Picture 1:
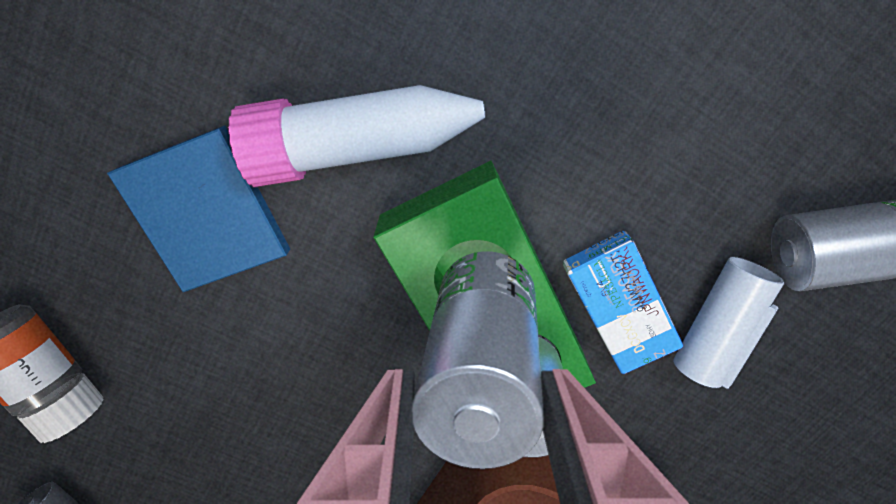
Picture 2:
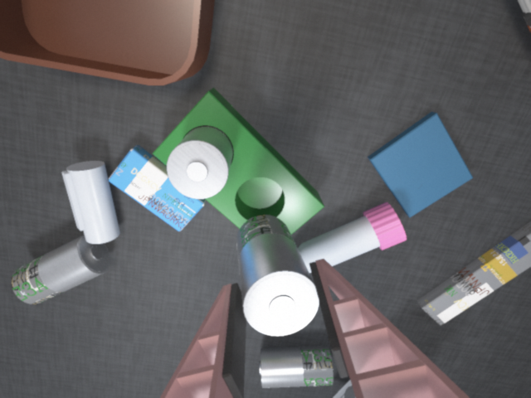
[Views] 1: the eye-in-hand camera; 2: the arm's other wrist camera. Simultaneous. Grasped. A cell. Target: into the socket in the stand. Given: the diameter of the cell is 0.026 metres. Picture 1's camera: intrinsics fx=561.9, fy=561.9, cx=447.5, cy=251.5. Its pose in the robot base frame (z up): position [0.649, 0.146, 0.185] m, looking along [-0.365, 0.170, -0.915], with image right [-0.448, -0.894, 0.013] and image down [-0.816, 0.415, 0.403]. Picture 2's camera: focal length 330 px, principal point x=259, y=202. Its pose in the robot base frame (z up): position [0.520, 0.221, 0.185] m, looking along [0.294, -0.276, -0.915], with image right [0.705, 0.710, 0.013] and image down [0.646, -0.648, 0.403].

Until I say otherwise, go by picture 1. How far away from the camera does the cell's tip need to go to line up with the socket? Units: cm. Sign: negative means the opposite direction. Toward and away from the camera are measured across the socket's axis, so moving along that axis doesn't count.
0.8

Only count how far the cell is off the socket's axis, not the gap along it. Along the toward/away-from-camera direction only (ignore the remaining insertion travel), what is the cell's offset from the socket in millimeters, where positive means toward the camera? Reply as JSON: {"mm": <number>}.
{"mm": 8}

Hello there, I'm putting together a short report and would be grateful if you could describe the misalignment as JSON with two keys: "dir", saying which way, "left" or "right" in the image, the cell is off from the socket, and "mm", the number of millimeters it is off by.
{"dir": "right", "mm": 3}

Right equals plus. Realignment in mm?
-3 mm

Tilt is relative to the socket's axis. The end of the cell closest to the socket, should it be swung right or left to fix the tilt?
It should be swung left.

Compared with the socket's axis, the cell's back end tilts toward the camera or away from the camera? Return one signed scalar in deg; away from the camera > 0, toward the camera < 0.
1
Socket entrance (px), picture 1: x=475, y=278
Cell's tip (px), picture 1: x=487, y=293
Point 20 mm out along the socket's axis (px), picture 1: x=479, y=309
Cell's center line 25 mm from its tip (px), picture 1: x=482, y=346
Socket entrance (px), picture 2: x=260, y=200
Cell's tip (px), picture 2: x=263, y=239
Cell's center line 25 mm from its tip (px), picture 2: x=271, y=266
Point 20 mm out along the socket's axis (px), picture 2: x=260, y=217
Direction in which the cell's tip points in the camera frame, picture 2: [-0.11, -0.33, 0.94]
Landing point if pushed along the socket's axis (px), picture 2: x=262, y=215
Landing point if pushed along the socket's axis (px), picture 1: x=481, y=254
